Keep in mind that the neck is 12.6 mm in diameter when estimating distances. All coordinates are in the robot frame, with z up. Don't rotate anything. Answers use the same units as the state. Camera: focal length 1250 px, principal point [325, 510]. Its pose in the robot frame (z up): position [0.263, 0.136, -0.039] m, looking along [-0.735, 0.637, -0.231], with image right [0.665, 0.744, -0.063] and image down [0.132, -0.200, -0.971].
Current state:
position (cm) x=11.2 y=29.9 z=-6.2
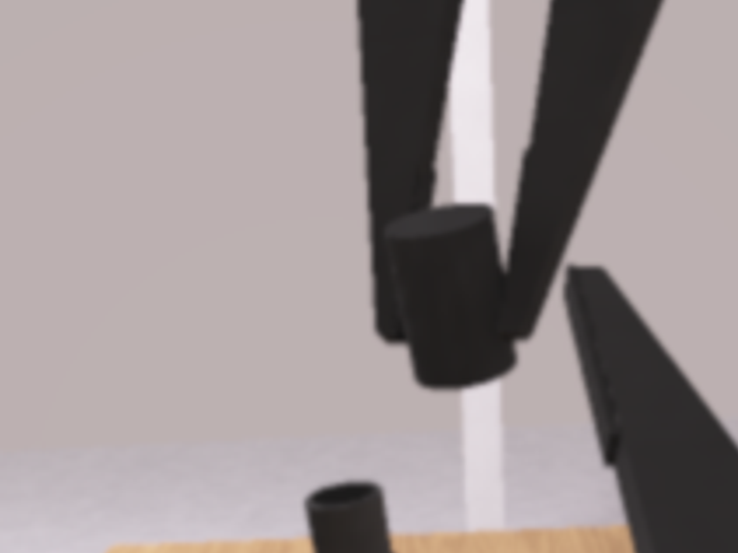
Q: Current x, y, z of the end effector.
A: x=11.2 y=29.9 z=-6.2
